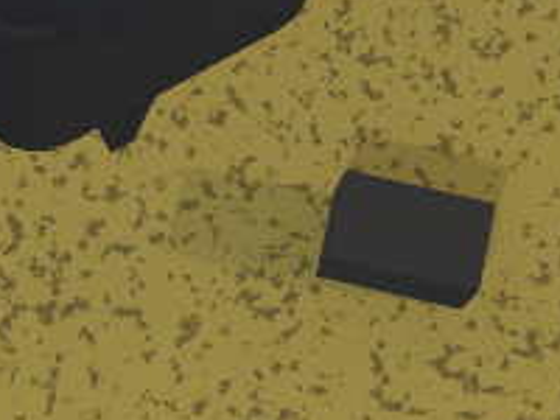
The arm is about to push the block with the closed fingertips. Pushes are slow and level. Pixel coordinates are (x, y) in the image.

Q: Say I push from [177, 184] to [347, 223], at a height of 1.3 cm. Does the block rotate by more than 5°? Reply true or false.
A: false
